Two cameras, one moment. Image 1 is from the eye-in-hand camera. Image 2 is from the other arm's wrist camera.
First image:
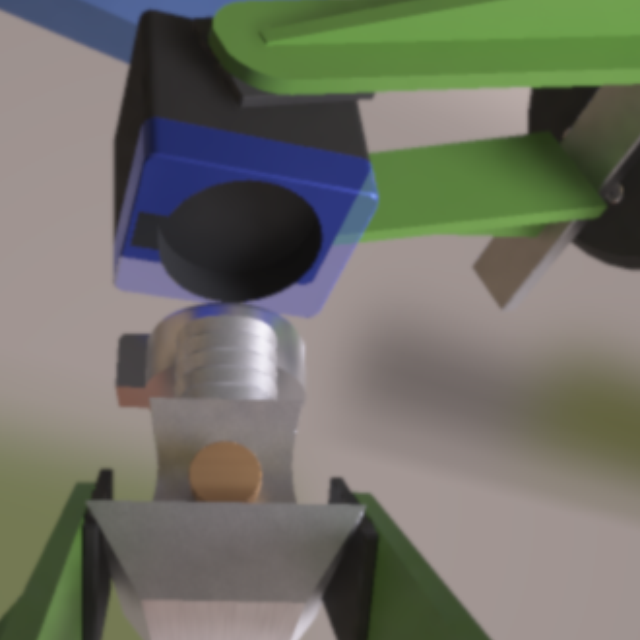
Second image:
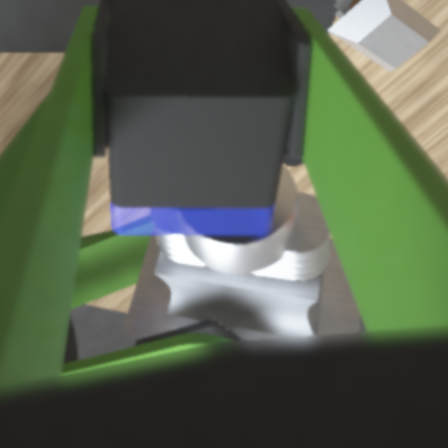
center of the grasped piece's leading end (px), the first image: [225, 345]
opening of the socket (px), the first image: [240, 246]
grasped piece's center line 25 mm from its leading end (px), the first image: [223, 476]
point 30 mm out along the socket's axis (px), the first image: [254, 386]
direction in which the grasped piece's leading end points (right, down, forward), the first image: [0.02, -0.93, 0.37]
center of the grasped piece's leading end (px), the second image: [236, 193]
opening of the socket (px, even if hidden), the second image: [188, 156]
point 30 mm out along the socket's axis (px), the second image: [183, 239]
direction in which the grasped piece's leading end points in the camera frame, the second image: [-0.14, -0.73, -0.67]
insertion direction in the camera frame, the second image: [0.01, -0.76, -0.65]
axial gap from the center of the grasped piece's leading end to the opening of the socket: 12.9 mm
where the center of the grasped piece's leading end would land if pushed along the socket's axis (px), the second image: [241, 155]
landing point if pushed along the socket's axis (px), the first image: [220, 290]
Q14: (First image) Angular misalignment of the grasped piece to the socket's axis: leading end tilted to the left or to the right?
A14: right
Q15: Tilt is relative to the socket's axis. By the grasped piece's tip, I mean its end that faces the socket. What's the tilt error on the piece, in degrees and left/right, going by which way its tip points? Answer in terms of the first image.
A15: 5° right
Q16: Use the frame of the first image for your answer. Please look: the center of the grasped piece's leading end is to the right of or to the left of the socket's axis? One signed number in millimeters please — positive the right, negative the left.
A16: -4.2
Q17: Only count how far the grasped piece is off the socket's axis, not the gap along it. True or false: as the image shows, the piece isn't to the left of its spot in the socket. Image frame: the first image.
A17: False
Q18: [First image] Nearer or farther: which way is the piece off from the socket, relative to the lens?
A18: Farther
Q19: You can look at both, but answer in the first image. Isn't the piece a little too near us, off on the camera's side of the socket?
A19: No
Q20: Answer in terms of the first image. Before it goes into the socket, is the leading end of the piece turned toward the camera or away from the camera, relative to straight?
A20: toward
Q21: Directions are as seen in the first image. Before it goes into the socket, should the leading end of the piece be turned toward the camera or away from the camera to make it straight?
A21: away
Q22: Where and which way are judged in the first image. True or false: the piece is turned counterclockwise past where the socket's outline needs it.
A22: True
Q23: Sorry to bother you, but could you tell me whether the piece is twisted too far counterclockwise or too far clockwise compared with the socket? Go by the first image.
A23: Counterclockwise
